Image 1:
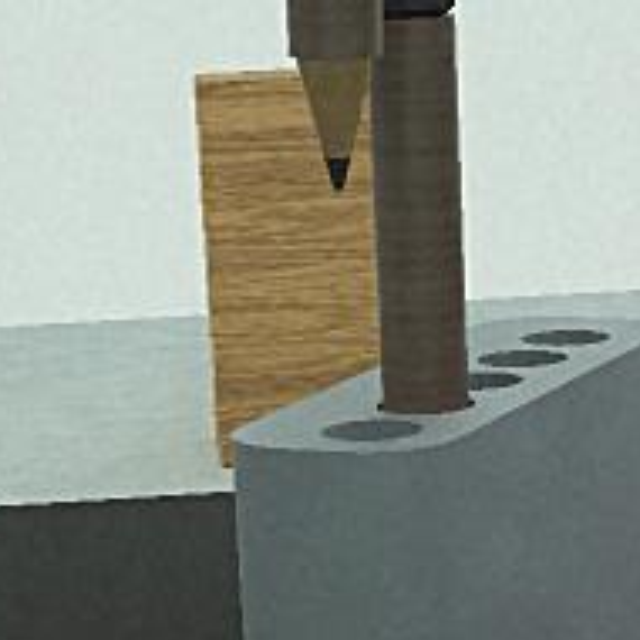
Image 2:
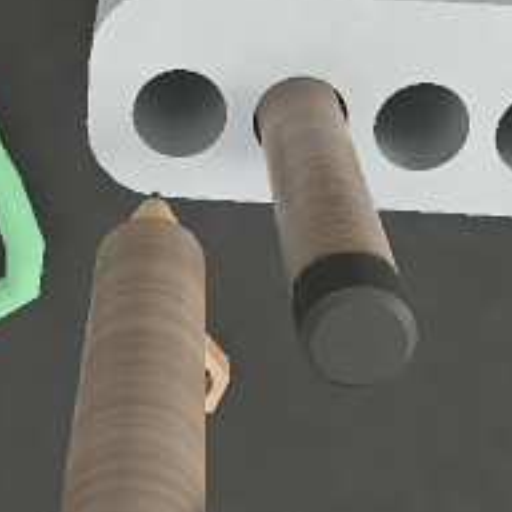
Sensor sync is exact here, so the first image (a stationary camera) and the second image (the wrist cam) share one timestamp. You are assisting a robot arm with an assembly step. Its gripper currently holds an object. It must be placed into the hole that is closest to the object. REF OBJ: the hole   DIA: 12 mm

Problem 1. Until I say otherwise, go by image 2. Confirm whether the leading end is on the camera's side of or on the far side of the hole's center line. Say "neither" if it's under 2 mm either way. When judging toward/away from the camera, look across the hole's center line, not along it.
neither
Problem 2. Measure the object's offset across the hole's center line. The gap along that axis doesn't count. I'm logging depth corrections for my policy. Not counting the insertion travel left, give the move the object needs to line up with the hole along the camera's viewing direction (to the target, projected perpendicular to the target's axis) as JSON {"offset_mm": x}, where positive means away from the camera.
{"offset_mm": 1.6}
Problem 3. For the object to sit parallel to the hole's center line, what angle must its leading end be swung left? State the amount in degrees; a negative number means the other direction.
1.7
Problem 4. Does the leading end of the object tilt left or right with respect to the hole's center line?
Right
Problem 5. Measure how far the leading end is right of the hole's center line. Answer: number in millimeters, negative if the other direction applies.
-2.9
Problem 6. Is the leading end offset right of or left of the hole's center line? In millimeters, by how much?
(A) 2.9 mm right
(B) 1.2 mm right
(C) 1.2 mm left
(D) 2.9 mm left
D
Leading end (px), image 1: (338, 189)
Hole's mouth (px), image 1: (372, 430)
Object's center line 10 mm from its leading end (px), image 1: (336, 99)
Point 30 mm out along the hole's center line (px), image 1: (360, 169)
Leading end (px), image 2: (155, 195)
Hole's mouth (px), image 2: (179, 114)
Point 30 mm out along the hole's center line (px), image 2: (183, 215)
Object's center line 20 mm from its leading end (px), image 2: (148, 291)
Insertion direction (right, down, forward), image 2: [0.05, -0.41, 0.91]
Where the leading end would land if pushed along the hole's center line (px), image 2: (156, 102)
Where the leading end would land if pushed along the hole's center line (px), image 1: (350, 435)
